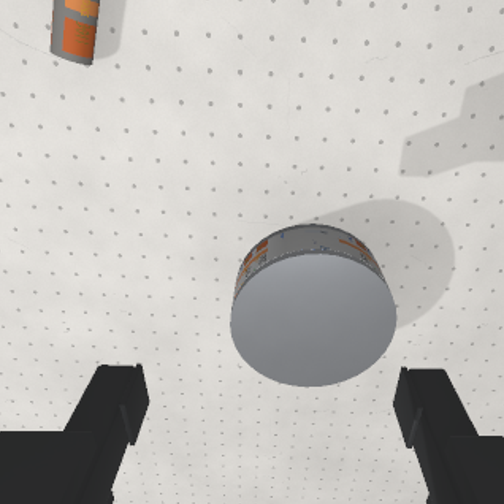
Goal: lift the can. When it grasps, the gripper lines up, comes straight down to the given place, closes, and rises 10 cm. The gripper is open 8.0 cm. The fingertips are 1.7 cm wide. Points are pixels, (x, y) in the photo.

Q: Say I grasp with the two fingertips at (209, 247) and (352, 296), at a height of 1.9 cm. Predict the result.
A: A finger hits the can on the way in.
